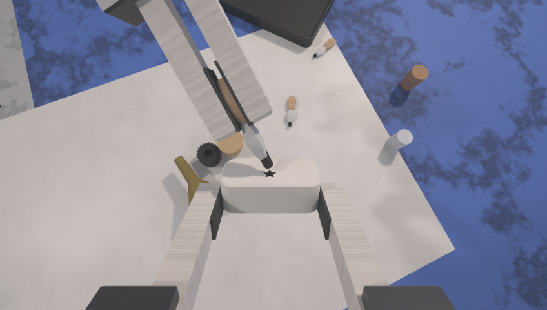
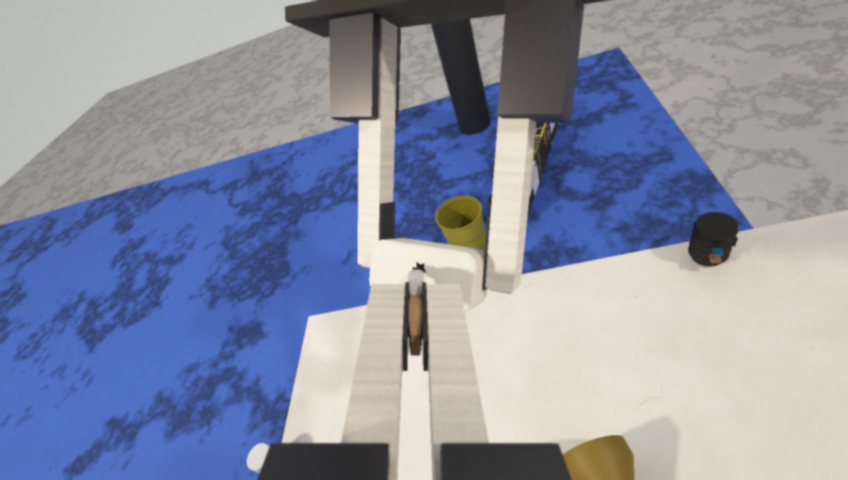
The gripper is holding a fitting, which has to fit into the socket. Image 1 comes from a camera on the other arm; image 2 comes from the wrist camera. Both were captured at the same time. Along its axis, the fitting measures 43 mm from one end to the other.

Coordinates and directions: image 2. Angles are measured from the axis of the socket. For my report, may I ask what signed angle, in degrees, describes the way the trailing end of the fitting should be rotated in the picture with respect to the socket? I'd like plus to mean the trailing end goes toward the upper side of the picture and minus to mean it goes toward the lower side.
+28°
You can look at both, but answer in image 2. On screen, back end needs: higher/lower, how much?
Higher, 28°
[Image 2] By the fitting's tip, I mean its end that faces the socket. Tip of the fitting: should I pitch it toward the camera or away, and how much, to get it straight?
Toward, 21°
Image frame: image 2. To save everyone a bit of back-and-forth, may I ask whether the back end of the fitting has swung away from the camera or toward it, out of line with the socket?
Toward
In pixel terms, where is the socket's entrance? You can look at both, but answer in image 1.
(269, 173)
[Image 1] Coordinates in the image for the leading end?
(269, 167)
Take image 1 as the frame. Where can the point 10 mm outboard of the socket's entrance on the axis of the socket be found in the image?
(269, 154)
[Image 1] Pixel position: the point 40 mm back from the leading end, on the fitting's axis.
(225, 86)
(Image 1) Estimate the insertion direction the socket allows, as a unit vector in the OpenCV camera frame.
[0.00, 0.85, 0.52]
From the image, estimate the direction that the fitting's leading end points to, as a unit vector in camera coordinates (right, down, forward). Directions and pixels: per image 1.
[0.47, 0.87, 0.16]
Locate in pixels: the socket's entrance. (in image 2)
(419, 268)
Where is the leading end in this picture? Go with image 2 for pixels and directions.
(415, 269)
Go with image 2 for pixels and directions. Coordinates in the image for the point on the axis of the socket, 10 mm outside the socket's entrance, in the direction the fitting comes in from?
(407, 271)
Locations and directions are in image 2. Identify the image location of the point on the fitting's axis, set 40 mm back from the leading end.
(415, 338)
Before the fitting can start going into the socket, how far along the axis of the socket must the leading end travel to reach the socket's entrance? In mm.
3 mm
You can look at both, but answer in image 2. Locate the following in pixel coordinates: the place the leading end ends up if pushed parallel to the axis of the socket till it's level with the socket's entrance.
(419, 268)
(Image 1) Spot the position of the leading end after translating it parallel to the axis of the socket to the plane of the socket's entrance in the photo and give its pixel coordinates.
(269, 173)
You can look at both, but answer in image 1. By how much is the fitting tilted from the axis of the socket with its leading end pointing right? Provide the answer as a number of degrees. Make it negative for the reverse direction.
28
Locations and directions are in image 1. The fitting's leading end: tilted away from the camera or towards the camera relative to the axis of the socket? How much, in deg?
towards, 21°
